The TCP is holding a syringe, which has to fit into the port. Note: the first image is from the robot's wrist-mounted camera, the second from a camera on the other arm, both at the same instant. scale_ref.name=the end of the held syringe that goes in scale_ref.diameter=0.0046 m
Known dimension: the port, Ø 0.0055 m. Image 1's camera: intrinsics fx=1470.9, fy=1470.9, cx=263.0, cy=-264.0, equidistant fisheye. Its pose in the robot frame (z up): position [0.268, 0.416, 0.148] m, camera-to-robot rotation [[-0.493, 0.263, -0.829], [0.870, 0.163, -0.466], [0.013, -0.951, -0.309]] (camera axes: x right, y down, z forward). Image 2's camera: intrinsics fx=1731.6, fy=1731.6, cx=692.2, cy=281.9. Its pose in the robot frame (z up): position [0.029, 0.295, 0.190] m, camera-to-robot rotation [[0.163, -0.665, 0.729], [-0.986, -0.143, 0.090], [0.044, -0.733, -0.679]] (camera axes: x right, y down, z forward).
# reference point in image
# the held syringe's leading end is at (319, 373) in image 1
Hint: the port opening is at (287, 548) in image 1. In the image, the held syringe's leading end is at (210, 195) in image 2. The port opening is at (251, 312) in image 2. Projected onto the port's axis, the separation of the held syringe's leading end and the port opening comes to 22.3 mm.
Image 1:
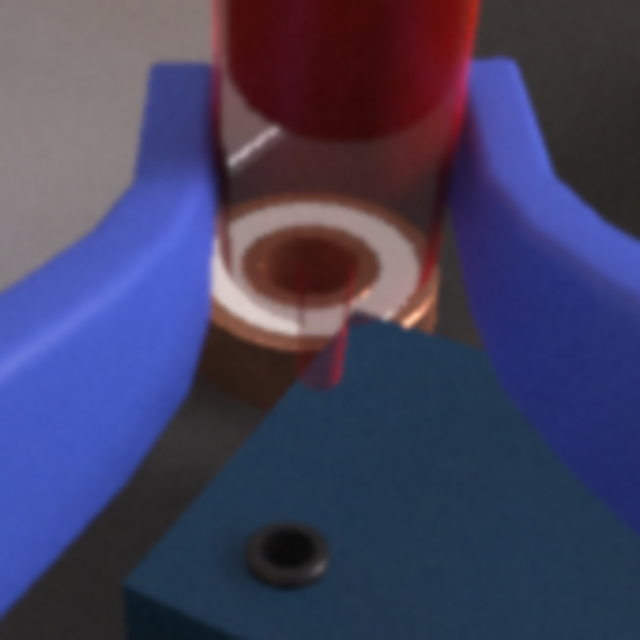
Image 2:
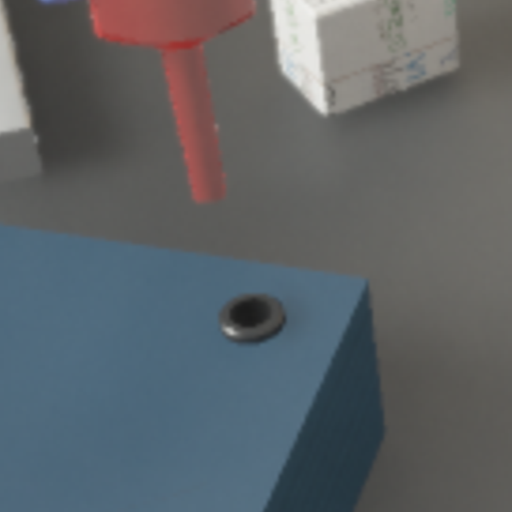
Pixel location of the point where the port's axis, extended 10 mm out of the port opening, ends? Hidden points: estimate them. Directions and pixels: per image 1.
(290, 482)

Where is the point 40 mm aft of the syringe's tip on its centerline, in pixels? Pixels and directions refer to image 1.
(338, 88)

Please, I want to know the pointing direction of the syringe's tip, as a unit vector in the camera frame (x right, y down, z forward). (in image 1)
[-0.01, 0.82, 0.57]

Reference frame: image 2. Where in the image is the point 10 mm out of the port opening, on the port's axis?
(240, 255)

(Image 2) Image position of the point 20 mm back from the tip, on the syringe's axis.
(179, 36)

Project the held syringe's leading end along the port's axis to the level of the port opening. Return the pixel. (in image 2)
(235, 329)

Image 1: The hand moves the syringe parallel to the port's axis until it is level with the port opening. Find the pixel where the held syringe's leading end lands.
(311, 530)

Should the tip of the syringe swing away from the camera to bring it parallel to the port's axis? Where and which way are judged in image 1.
no

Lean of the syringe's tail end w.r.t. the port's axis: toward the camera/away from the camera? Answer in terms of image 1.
toward

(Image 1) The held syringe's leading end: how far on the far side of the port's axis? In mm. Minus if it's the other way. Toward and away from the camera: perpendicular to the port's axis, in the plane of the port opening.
2.6

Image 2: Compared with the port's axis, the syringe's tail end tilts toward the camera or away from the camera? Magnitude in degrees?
away, 17°
